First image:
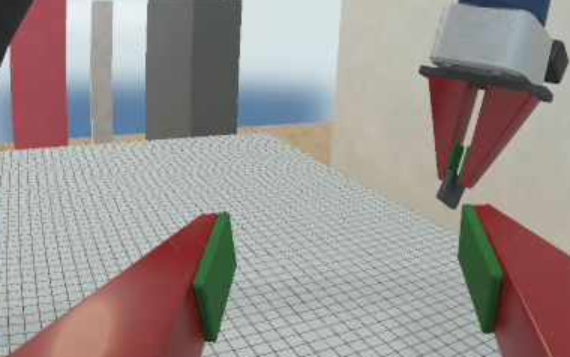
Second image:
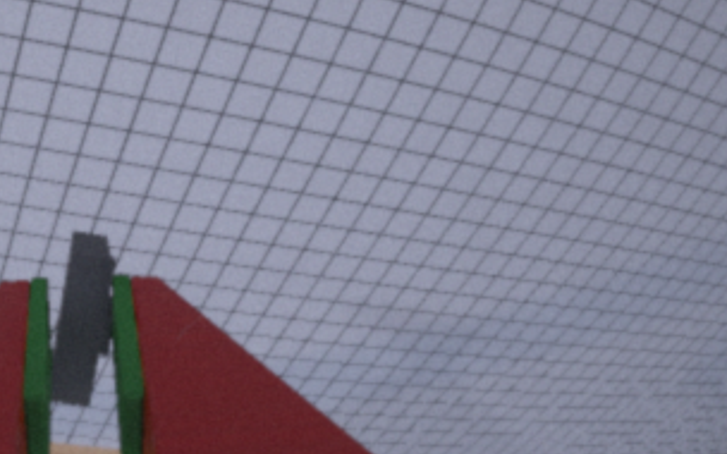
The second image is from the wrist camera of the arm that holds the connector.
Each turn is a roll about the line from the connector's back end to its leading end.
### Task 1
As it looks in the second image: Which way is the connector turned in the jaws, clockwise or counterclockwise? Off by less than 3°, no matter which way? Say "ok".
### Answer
clockwise
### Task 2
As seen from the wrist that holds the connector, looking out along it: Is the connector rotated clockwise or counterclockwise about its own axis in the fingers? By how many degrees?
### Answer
clockwise, 11°
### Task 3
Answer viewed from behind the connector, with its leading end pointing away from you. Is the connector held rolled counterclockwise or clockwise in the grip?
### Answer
clockwise
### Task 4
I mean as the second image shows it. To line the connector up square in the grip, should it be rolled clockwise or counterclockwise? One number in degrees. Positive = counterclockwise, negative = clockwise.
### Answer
11
